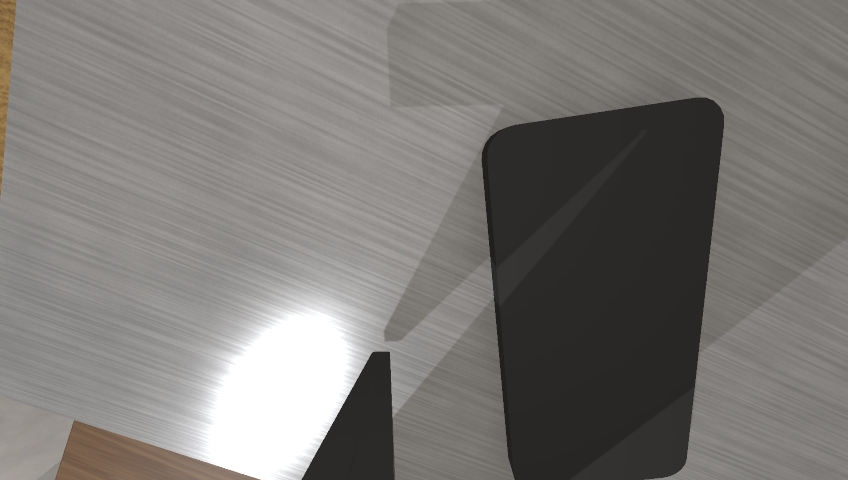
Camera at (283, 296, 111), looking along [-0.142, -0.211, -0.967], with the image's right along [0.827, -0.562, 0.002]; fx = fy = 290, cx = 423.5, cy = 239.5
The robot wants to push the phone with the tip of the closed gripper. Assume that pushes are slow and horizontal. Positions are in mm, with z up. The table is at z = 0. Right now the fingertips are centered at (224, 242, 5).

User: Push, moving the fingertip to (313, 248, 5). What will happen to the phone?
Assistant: It slides, and turns clockwise by about 20° (seen from above).
